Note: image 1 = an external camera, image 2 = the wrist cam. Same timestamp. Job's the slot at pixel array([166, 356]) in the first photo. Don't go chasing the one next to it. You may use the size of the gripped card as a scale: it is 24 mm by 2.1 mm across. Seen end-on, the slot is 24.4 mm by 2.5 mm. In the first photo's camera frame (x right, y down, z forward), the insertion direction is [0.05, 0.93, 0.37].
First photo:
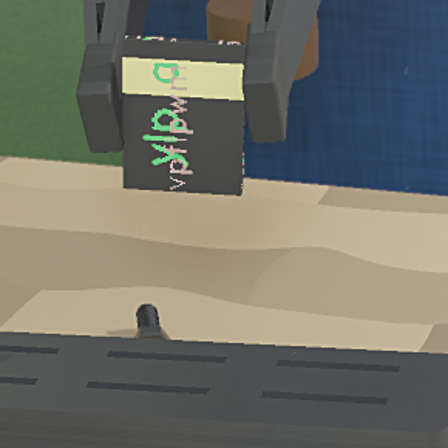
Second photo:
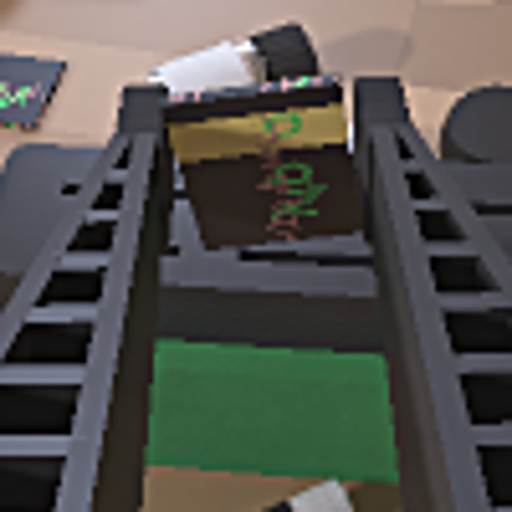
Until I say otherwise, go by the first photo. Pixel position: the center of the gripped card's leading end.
[182, 190]
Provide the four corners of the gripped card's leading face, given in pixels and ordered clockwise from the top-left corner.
[124, 185], [242, 192], [241, 196], [123, 189]
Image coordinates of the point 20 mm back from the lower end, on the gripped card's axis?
[184, 97]
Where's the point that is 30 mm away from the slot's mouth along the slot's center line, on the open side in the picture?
[153, 218]
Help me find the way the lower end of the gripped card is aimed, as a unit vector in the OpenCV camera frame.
[-0.04, 0.93, 0.38]
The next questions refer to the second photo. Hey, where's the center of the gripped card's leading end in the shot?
[283, 237]
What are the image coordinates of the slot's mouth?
[307, 258]
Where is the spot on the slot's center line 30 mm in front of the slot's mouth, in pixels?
[300, 143]
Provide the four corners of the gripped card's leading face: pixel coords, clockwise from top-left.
[204, 241], [362, 222], [363, 233], [204, 252]
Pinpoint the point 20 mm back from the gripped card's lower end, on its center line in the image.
[263, 149]
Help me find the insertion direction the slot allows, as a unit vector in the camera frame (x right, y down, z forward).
[0.15, 0.70, 0.70]
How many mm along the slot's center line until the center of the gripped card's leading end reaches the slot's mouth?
28.5 mm
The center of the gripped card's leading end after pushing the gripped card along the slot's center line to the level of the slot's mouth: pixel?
[291, 342]
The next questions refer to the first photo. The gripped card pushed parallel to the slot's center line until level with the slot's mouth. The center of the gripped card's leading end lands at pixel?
[193, 317]
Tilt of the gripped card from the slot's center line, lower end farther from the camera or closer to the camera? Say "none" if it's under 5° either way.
none
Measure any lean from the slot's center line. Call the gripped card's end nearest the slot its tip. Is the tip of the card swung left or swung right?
It's swung left.
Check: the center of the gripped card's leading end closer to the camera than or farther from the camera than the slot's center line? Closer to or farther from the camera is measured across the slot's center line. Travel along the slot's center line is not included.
Farther
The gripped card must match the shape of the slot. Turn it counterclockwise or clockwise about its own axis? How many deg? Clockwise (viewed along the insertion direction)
8° clockwise
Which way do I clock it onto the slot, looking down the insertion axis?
Clockwise
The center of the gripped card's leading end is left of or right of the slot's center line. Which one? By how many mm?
6.3 mm right
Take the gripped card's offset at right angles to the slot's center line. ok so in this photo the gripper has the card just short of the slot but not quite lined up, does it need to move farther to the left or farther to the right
farther to the left
